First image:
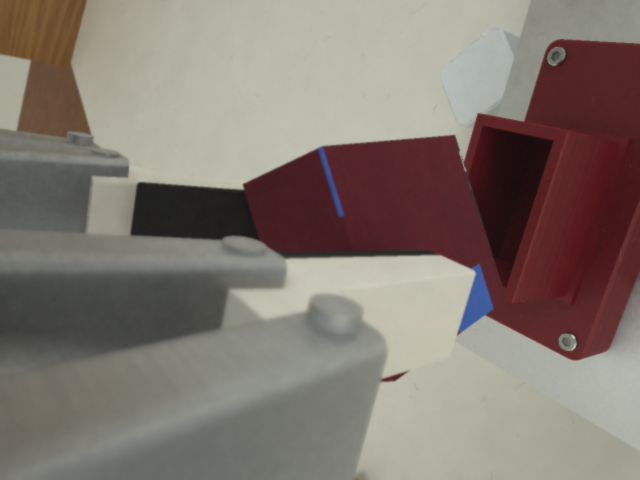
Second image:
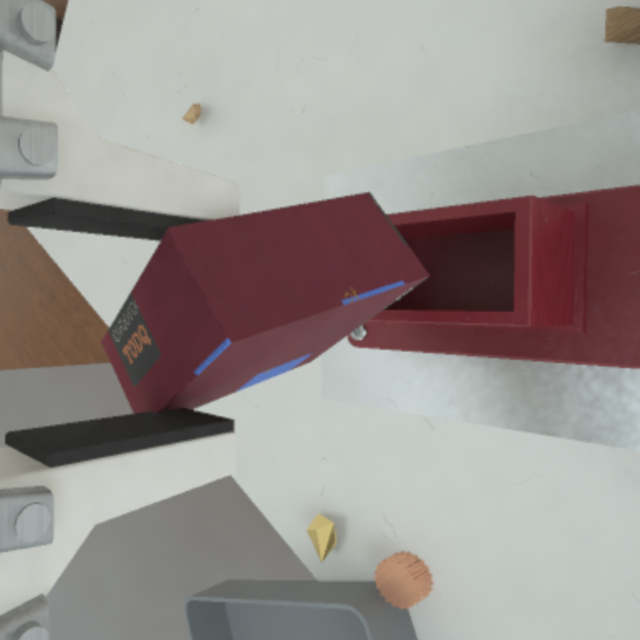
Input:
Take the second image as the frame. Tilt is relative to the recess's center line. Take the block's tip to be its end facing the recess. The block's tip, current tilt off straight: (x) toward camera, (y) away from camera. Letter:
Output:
x
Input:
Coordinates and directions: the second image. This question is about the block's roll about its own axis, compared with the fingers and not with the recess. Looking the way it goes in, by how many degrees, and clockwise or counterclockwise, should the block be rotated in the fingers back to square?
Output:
It should be rotated 31° clockwise back to square.
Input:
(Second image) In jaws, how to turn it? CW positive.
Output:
+31°
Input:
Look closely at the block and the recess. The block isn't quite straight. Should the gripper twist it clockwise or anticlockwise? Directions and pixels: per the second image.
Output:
clockwise
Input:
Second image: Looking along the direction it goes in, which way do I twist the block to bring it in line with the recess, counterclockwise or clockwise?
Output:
Twist it 32° clockwise.
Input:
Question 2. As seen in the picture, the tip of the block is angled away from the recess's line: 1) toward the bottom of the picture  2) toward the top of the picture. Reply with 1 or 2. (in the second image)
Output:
2
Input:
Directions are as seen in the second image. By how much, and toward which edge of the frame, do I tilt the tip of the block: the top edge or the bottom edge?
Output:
14° toward the bottom edge
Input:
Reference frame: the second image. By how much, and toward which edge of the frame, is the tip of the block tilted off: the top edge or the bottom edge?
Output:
14° toward the top edge
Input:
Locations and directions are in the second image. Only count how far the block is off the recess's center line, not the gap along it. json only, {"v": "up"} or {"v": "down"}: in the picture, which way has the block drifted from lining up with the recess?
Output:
{"v": "down"}
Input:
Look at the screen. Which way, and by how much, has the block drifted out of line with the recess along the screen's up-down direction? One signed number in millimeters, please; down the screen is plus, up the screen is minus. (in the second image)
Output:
+6.0 mm
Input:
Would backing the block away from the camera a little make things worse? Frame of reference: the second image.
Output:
Yes
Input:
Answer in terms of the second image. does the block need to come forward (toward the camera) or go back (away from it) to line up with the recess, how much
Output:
forward, 4.5 mm
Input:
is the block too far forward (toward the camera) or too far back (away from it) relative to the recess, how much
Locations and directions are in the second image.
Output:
too far back, 4.5 mm
